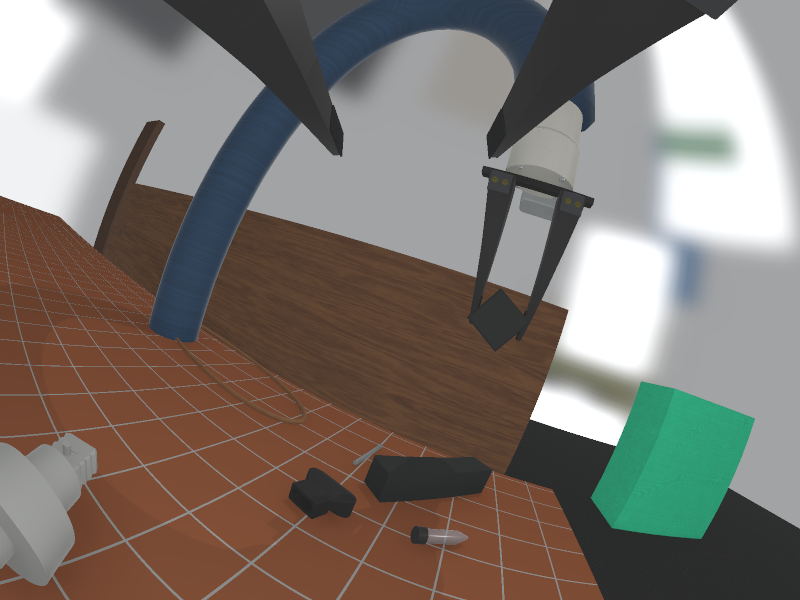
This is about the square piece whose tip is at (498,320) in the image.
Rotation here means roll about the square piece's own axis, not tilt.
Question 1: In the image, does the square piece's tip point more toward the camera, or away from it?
Toward

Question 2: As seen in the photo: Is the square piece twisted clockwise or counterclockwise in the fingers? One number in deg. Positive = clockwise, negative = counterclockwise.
+31
